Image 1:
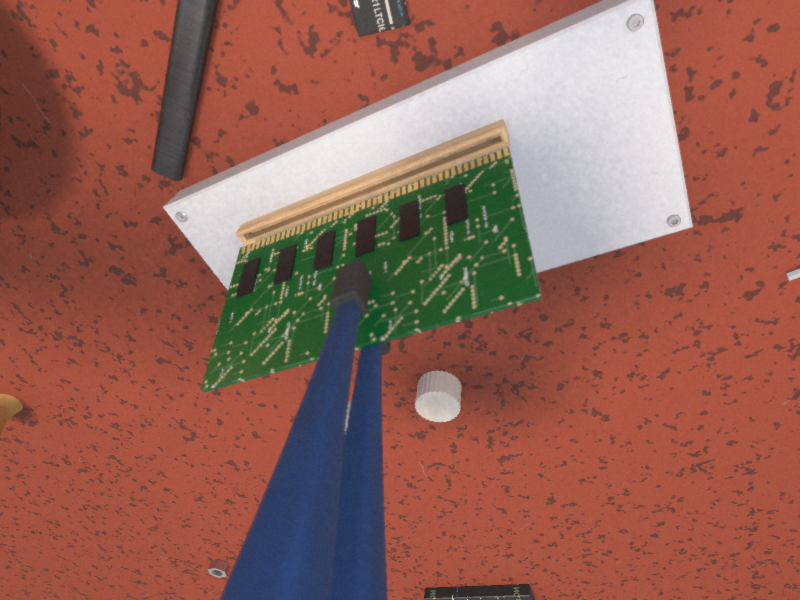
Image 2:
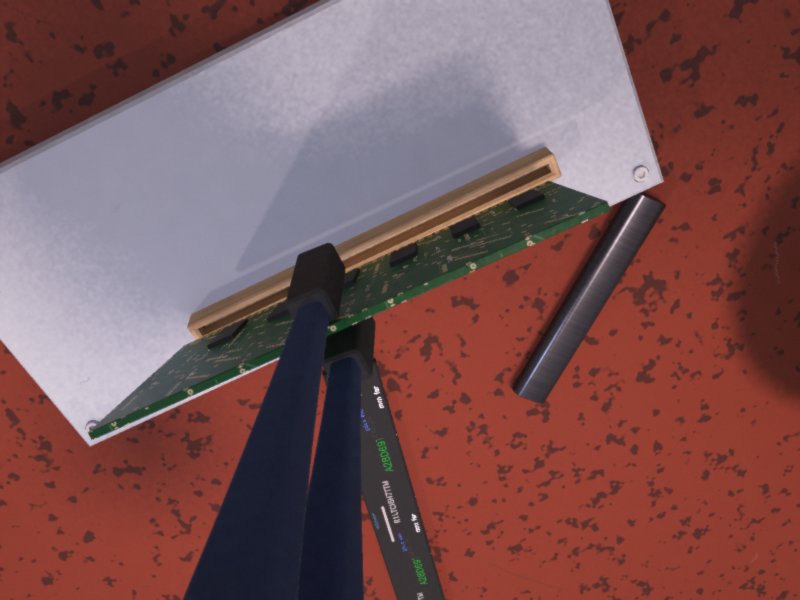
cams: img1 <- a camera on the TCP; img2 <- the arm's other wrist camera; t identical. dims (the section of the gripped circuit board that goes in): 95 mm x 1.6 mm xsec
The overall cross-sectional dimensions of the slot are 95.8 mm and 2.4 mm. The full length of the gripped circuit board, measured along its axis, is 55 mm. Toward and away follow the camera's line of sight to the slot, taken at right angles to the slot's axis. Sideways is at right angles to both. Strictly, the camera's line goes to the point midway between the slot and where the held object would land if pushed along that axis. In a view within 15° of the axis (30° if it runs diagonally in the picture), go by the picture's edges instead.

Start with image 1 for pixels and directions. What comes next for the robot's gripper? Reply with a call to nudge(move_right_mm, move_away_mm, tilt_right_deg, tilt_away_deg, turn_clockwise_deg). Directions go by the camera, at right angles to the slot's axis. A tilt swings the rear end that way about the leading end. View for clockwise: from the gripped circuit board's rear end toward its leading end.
nudge(-2.0, 1.4, -12, -10, -1)
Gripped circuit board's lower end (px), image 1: [363, 203]
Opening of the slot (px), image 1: [360, 193]
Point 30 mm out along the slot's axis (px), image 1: [340, 239]
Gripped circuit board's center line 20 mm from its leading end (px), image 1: [360, 248]
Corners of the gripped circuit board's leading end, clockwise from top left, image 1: [245, 245], [500, 149], [502, 153], [248, 248]
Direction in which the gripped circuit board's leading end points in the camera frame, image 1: [-0.01, -0.77, 0.64]
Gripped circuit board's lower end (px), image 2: [363, 268]
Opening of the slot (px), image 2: [371, 253]
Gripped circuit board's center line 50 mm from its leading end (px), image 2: [342, 318]
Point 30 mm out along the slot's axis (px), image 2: [380, 307]
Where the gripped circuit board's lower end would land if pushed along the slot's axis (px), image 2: [361, 255]
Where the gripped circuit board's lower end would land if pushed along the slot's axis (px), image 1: [367, 192]
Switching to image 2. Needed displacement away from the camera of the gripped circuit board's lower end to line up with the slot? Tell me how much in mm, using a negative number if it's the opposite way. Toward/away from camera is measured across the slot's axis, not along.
0
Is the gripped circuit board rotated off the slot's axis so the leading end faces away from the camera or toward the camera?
Away
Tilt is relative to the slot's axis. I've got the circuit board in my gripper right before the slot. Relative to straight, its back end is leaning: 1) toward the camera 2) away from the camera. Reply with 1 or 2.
1
